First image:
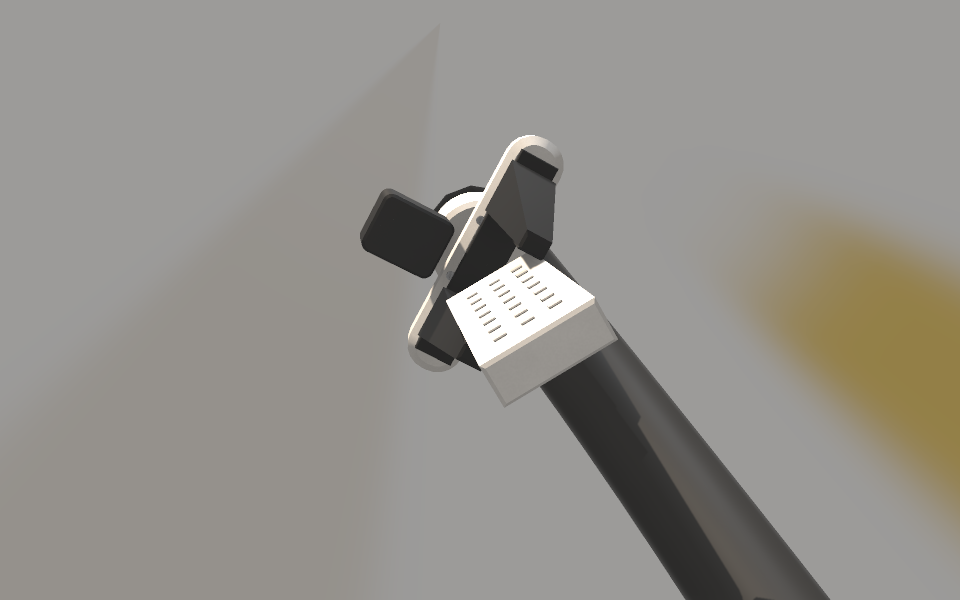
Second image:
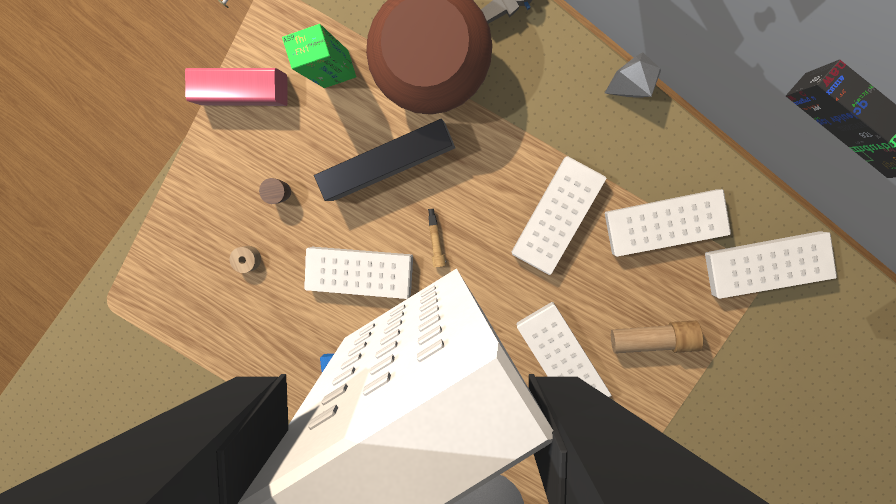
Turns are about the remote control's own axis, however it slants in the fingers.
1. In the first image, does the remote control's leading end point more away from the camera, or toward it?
Toward

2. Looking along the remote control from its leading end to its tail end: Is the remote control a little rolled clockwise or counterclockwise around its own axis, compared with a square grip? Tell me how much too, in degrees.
Clockwise, 32 degrees

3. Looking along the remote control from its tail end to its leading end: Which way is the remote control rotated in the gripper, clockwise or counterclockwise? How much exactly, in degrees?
Counterclockwise, 32 degrees
